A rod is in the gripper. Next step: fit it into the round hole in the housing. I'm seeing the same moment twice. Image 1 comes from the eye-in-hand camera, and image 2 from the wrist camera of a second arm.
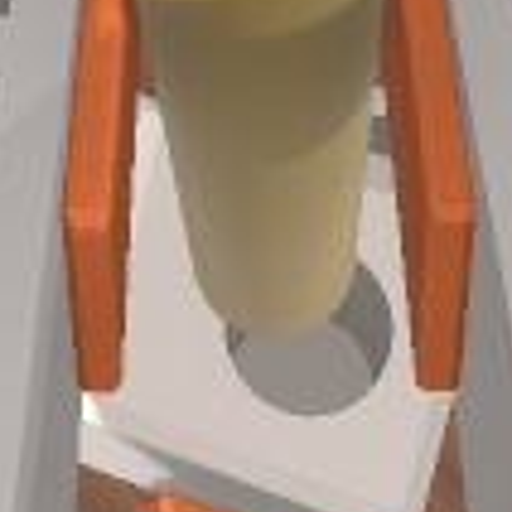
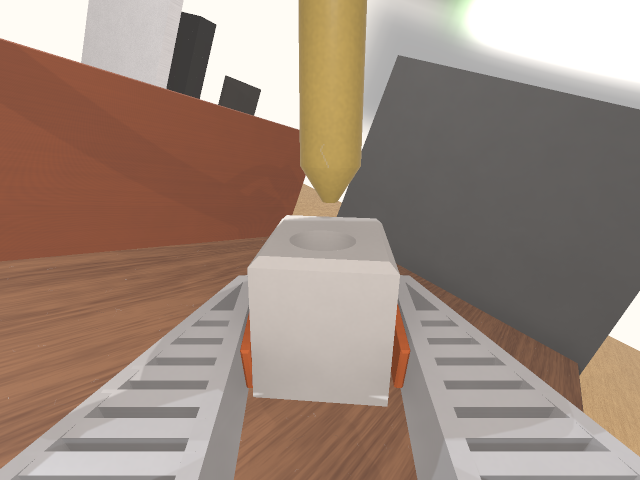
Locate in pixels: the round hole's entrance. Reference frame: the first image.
(308, 326)

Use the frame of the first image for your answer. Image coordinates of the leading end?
(275, 276)

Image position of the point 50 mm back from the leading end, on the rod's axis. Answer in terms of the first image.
(262, 23)

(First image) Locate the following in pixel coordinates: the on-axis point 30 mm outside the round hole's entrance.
(322, 213)

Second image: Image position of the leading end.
(329, 201)

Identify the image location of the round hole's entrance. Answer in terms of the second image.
(322, 239)

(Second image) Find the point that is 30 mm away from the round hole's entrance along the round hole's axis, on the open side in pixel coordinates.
(326, 65)

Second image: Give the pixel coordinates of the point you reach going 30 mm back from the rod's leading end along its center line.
(332, 24)

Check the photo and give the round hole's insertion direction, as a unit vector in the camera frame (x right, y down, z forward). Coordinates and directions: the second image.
[-0.02, 0.95, 0.30]

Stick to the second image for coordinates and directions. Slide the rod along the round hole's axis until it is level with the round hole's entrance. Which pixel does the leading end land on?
(328, 235)

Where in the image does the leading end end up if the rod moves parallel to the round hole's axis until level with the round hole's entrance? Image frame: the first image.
(274, 298)

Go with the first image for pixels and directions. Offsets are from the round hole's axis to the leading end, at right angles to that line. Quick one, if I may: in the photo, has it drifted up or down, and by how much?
Up, 2.0 mm

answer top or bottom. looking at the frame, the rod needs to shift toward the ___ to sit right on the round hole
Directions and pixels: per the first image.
bottom

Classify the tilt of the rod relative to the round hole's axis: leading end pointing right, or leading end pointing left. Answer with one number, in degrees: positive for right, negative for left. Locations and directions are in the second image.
1
